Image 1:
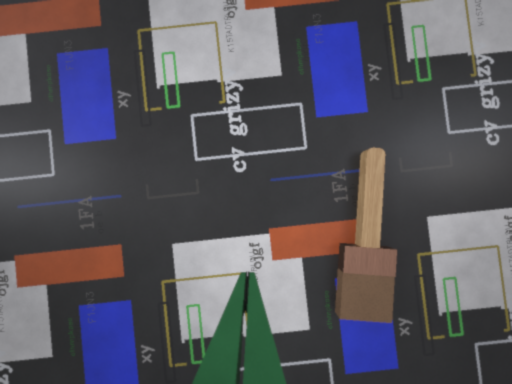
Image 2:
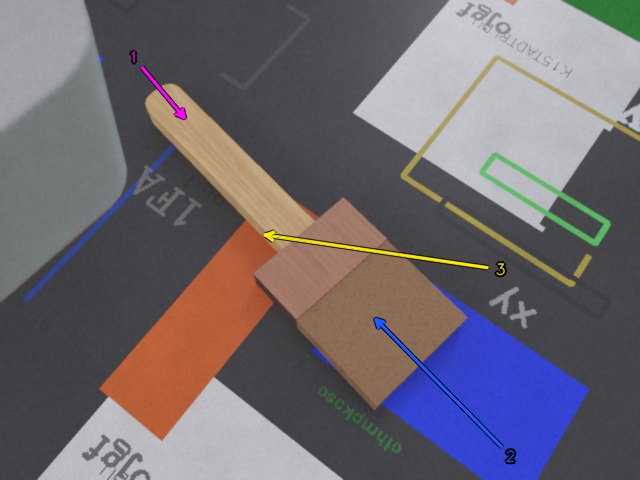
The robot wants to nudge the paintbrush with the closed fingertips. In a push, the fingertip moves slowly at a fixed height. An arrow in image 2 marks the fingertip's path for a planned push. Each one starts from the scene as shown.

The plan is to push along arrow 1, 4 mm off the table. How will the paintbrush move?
It slides along with almost no turn.

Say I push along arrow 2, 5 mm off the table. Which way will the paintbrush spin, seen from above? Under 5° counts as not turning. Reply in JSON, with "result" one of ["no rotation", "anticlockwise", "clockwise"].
{"result": "no rotation"}
